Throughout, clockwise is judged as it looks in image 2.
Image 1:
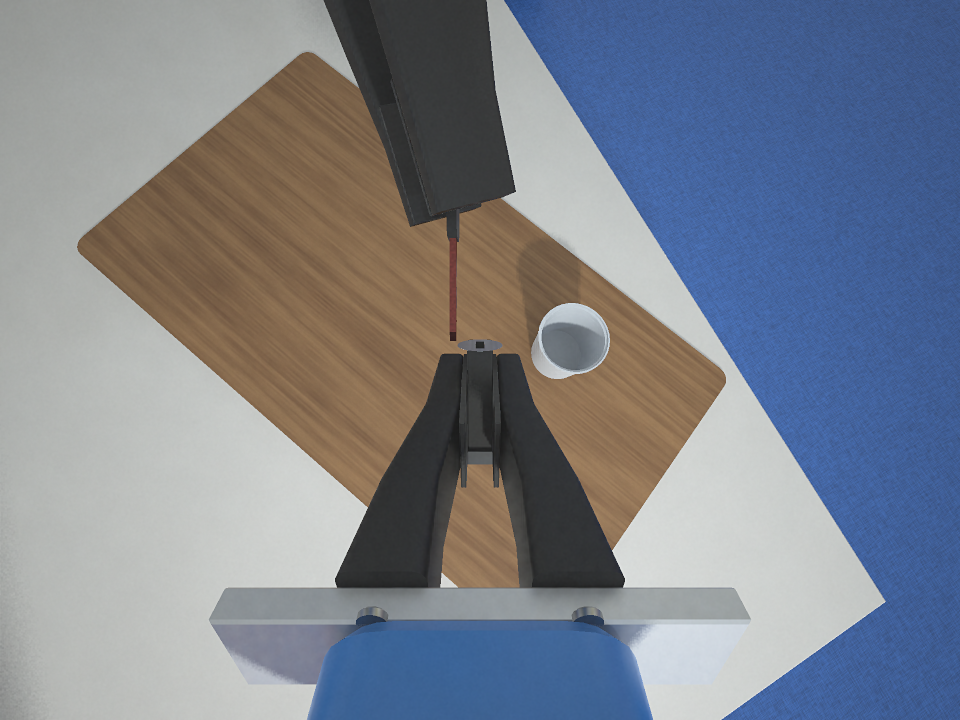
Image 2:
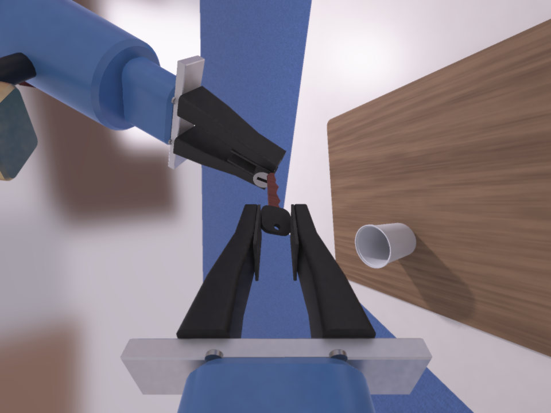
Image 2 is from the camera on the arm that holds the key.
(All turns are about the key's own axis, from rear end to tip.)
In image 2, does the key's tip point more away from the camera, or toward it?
Away

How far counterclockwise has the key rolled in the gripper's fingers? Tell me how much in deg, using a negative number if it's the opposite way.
-22

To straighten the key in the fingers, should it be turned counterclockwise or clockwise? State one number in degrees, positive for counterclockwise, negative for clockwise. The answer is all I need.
+22
